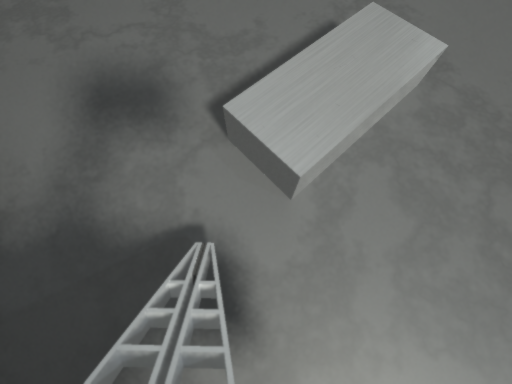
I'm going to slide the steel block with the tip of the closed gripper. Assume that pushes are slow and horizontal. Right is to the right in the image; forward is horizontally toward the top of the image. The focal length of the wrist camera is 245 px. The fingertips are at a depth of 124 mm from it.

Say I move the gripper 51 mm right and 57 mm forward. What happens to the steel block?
It slides along with almost no turn.

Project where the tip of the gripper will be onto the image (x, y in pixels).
[298, 151]

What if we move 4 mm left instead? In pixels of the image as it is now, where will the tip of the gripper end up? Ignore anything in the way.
[198, 248]

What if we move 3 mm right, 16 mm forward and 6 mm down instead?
[214, 221]
